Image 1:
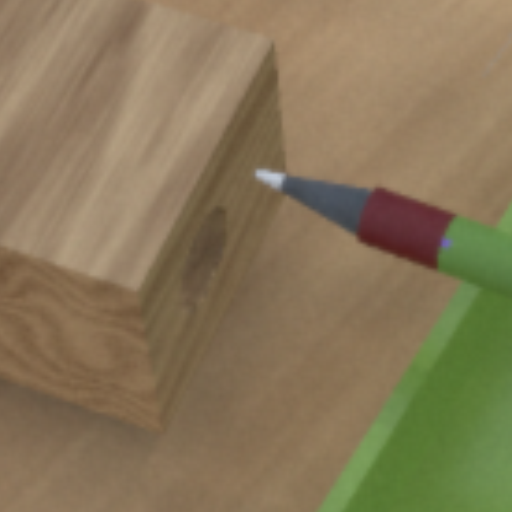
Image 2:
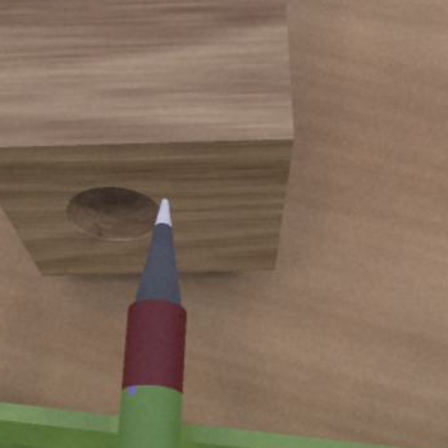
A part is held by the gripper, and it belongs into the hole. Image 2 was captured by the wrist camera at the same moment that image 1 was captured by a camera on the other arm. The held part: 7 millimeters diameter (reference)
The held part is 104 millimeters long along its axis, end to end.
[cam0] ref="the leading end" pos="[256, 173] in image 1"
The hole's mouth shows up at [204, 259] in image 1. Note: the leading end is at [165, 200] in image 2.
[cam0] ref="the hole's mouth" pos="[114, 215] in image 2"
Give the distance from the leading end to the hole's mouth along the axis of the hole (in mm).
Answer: 4 mm
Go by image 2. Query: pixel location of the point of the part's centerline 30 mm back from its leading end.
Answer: [149, 432]
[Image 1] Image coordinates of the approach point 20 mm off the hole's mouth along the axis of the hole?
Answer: [355, 309]
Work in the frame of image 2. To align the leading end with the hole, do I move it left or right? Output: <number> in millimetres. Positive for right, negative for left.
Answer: -7
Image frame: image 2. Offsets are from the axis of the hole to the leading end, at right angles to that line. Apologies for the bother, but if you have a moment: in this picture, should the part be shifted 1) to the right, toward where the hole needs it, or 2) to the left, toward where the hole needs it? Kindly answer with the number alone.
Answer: 2
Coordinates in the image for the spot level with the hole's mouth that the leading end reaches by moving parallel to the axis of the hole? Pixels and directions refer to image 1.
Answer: [225, 163]
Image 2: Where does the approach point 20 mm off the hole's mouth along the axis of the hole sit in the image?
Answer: [112, 348]
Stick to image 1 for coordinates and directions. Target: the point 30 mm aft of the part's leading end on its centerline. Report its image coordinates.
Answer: [484, 256]
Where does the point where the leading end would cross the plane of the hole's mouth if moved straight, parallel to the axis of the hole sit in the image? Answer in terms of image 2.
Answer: [165, 172]
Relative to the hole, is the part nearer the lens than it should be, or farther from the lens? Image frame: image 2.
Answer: Nearer
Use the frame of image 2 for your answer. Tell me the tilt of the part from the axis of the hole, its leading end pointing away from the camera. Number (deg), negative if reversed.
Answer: 0
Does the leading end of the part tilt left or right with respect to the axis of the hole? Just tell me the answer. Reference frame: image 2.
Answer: right
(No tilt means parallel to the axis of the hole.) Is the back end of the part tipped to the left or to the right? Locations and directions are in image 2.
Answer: left
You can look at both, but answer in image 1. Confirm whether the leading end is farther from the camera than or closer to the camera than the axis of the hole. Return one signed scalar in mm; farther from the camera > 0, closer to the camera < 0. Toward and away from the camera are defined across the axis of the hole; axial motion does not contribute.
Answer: -4
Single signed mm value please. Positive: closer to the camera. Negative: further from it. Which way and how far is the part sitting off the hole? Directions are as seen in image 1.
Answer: 4
